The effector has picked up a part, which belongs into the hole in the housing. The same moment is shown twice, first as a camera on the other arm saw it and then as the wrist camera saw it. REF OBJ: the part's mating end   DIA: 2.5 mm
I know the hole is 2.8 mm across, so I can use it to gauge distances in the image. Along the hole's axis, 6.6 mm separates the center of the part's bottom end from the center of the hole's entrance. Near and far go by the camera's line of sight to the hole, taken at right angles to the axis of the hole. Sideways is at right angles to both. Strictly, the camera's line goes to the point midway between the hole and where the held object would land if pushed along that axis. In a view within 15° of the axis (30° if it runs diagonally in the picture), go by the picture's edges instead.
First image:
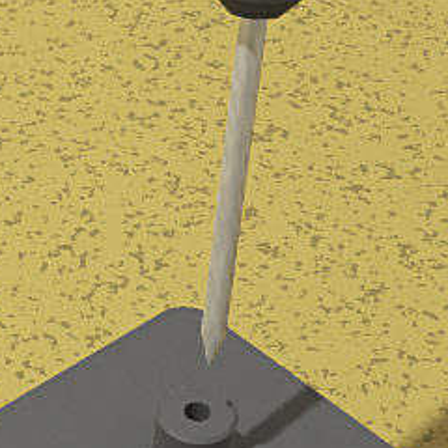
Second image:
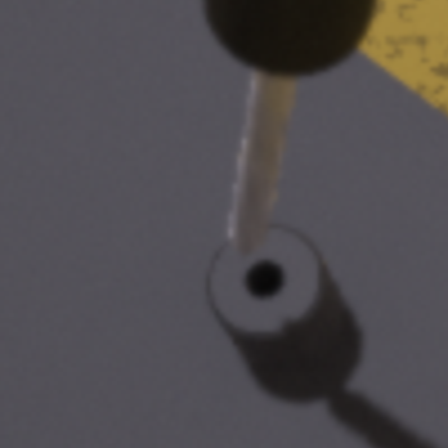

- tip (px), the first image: (209, 365)
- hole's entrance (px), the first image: (197, 411)
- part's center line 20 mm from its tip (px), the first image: (233, 175)
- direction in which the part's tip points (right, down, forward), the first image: [-0.04, 0.87, 0.50]
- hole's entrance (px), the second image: (264, 279)
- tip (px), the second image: (244, 253)
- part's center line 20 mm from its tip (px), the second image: (265, 132)
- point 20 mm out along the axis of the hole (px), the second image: (198, 168)
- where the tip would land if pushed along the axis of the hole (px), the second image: (264, 287)
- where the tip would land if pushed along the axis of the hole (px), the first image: (202, 412)
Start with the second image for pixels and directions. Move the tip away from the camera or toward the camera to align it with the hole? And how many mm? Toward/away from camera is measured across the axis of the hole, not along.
away, 1 mm
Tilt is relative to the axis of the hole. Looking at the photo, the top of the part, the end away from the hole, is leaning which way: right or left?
right
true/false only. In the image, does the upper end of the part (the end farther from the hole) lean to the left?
false
